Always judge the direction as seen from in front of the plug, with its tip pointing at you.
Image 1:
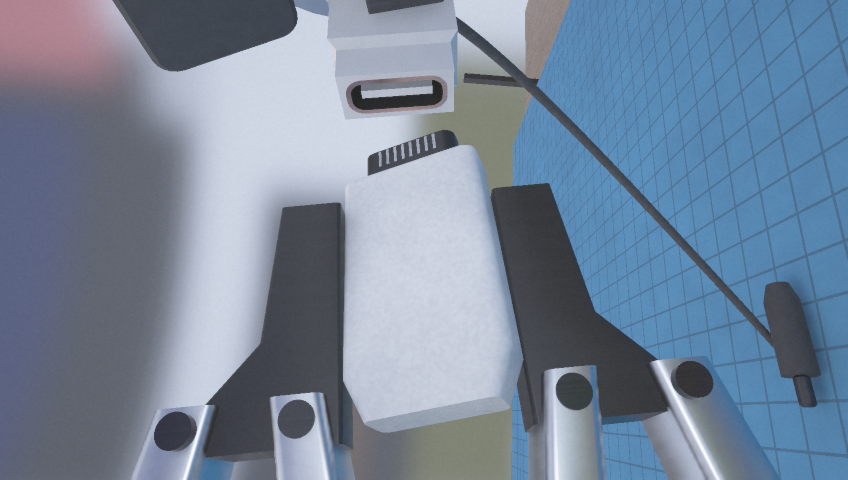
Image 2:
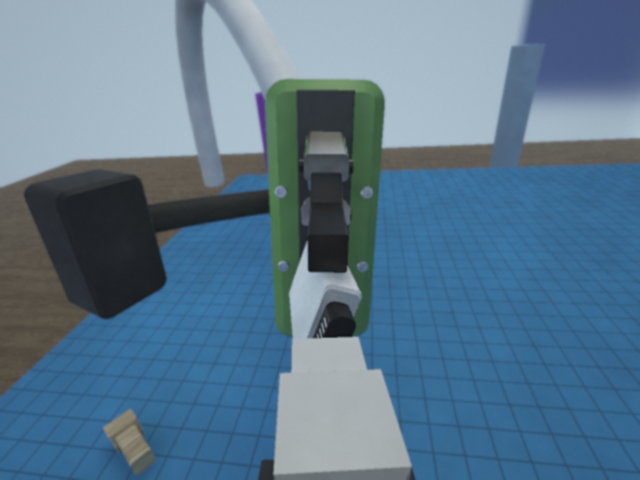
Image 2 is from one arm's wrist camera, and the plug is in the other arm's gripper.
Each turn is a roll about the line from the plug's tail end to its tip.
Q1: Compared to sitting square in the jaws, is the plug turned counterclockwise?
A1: No
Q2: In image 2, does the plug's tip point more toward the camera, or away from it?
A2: Toward
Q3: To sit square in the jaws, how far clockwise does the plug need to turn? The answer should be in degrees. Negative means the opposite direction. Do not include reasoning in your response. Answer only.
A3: -19
